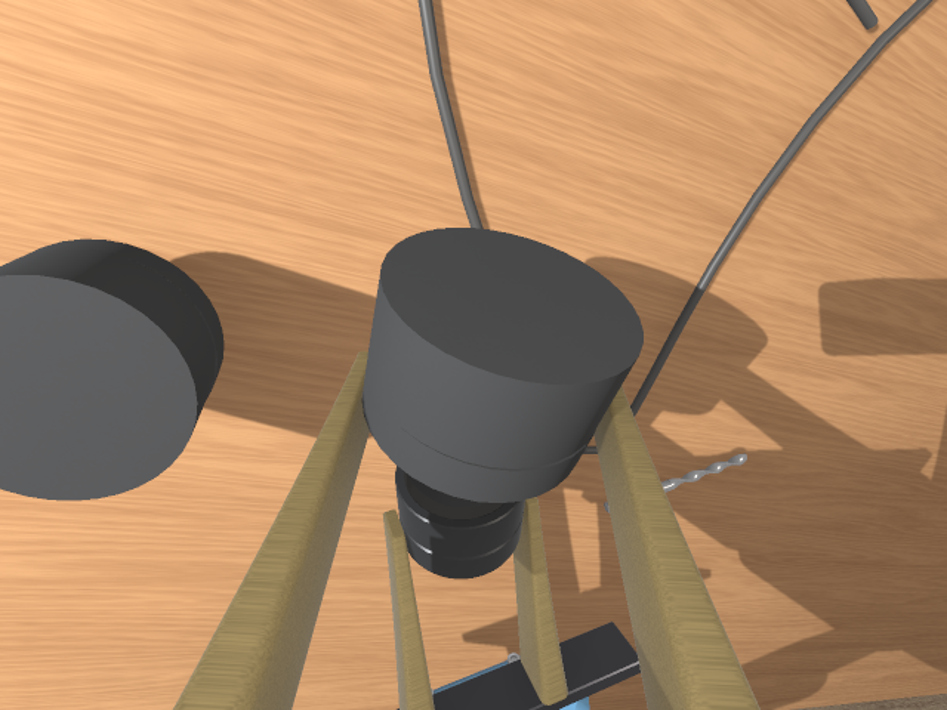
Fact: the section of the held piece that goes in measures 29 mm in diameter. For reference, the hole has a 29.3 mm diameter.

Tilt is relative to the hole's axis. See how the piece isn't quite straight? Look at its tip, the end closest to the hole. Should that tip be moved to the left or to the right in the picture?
Right
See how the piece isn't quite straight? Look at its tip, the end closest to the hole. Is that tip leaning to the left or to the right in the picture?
Left
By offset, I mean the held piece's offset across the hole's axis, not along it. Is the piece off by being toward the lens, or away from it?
Toward the lens, 1.7 mm.
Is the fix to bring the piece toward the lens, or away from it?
Away from the lens, 1.7 mm.
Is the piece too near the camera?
Yes
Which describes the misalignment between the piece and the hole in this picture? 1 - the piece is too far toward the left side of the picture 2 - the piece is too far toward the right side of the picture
1
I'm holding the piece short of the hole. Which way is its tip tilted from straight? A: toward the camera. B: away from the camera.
B
